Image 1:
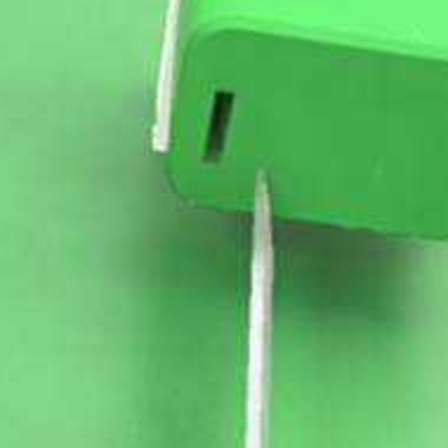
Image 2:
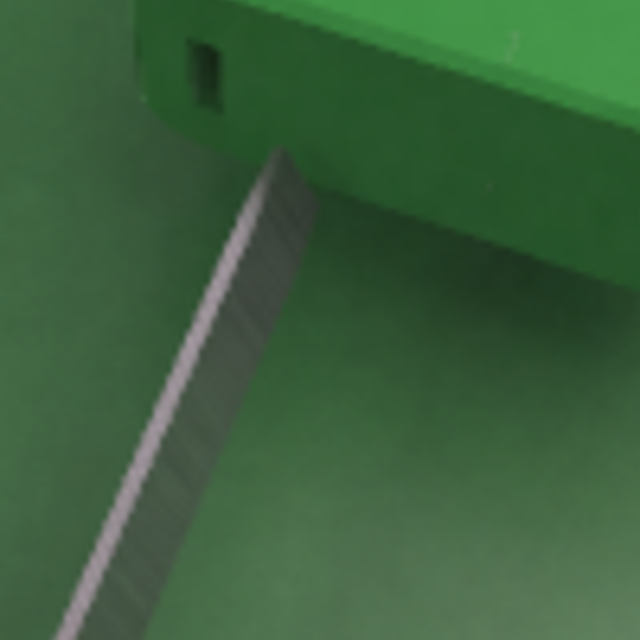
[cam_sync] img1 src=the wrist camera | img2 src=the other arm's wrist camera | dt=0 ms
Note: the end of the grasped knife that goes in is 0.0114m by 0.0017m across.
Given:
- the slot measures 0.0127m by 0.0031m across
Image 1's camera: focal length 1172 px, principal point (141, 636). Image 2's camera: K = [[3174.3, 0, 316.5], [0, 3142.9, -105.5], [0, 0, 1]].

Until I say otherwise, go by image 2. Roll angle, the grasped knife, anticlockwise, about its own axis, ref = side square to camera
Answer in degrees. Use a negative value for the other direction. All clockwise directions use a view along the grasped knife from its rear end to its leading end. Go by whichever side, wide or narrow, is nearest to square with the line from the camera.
+28
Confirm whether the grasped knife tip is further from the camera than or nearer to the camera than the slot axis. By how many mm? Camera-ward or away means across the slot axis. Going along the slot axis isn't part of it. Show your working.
Image 2: leading end at (298, 174), slot at (205, 77)
Image 1: leading end at (264, 196), slot at (218, 128)
Let g be the gap along the axis, d the offset away from image 2's camera, and s the offset to the right in image 2
s ≈ 11.3 mm
In image 2 it looks 4.8 mm out along the axis: 0.91 g + 0.42 d - 0.01 s = 4.8
In image 1 it looks 10.2 mm out along the axis: 0.55 g + 0.79 d + 0.28 s = 10.2
Solving: g = 1.9 mm, d = 7.6 mm
Final answer: Further, 7.6 mm
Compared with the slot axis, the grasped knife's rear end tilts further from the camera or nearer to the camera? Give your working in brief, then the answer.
If it were straight, the grasped knife would be seen about 66° from end-on
It's seen about 67° from end-on
Its rear end leans 67 - 66 = 1° further from the camera, so its leading end points nearer to the camera
Final answer: Further
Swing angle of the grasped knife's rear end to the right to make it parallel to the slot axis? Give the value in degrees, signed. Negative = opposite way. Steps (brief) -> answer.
Leading end at (298, 174)
30 mm back along its center line: (174, 464)
If it were straight, that would be at (177, 462)
The difference has a component of 1.5 px to the left
At about 11.45 px/mm, that's 1.5 / 11.45 = 0.1 mm
Its rear end leans asin(0.1 / 30) = 0° that way
Final answer: 0
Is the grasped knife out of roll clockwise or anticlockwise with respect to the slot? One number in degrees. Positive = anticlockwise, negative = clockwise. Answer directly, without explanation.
+18
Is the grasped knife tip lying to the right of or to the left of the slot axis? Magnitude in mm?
Right, 11.3 mm
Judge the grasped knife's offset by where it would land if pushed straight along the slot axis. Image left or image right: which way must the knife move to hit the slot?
Image left
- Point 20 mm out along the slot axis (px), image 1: (214, 208)
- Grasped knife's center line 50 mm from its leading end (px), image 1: (258, 424)
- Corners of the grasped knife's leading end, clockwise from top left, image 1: (258, 168), (263, 167), (270, 223), (265, 223)
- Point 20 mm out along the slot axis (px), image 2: (120, 266)
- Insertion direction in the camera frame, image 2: [0.35, -0.80, 0.48]
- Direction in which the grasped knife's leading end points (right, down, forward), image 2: [0.36, -0.81, 0.46]
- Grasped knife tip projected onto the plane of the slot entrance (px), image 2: (305, 158)
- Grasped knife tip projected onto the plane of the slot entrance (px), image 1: (264, 189)
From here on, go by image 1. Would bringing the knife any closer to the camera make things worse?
No
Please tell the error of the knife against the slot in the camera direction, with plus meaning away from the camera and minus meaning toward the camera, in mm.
+11.3 mm
